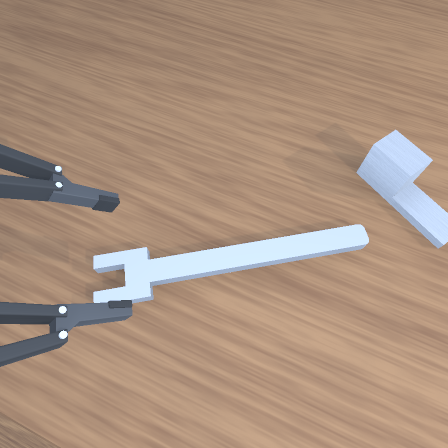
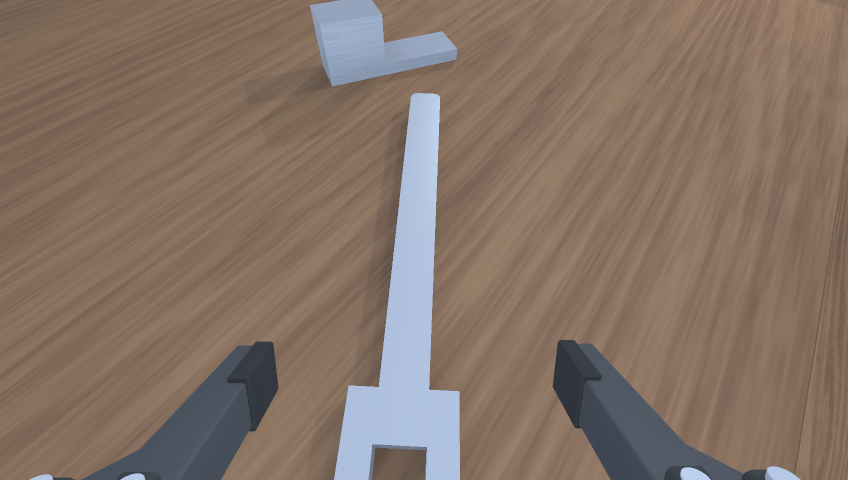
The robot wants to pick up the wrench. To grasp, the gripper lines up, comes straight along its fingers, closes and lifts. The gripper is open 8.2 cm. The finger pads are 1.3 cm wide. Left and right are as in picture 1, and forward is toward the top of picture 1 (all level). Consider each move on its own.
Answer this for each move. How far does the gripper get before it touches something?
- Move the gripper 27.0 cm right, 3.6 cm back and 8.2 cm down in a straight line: About 26.7 cm
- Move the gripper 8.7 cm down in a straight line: About 7.6 cm
